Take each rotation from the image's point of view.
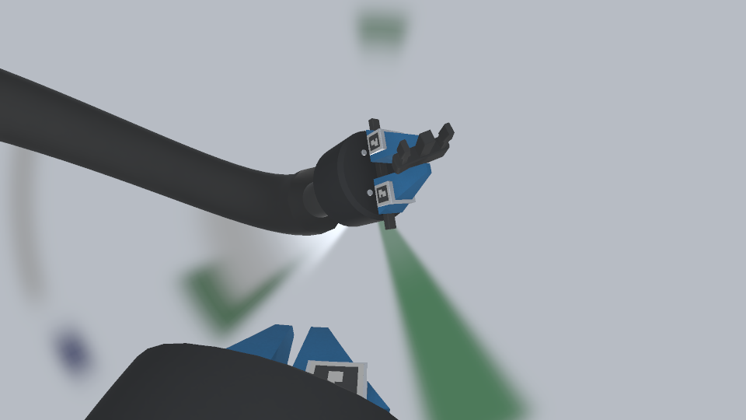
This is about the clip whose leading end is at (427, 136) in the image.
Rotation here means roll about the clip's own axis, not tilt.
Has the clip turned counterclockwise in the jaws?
yes
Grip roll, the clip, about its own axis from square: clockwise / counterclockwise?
counterclockwise
